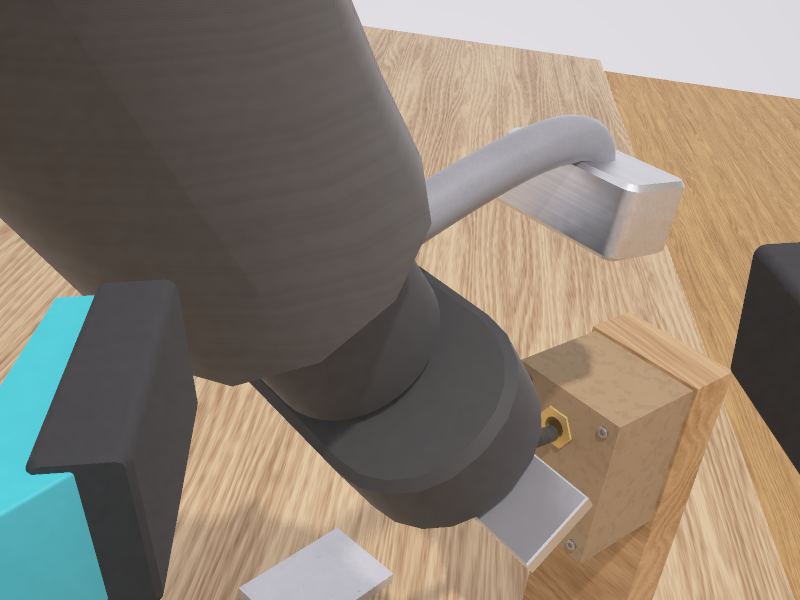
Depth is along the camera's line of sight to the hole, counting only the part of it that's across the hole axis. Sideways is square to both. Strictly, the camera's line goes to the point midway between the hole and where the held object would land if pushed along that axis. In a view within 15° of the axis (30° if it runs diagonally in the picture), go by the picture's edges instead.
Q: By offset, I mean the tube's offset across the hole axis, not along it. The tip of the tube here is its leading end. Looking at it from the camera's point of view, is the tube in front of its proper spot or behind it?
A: behind

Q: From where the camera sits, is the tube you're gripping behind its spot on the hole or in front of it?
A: Behind

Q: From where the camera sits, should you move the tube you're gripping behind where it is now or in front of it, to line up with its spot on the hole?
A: In front

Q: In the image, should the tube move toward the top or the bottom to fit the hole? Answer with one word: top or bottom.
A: top

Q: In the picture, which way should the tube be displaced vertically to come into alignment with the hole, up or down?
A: Up

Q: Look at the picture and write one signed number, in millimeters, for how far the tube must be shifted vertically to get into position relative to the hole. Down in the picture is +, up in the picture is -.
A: -1.5 mm
